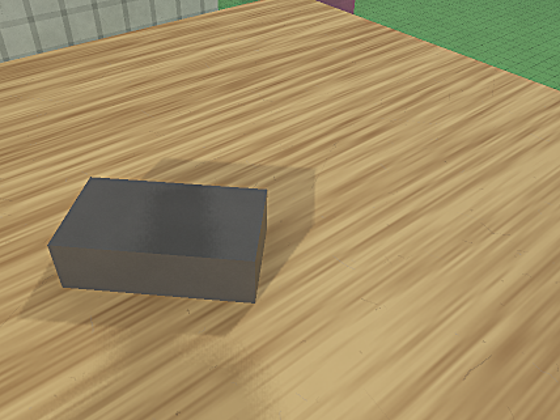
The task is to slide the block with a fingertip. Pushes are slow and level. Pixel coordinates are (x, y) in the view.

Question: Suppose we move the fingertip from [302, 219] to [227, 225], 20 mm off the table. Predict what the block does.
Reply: It slides along with almost no turn.
